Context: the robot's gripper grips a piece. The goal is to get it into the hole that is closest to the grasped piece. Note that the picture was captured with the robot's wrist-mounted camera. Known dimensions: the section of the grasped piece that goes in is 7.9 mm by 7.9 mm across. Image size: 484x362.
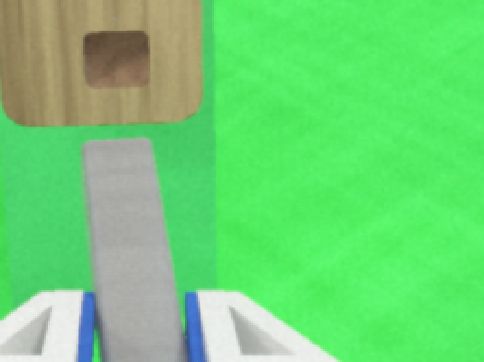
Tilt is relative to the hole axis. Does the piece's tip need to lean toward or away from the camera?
It needs to lean away from the camera.
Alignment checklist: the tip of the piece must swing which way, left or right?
right
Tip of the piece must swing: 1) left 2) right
2
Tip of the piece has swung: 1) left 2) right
1
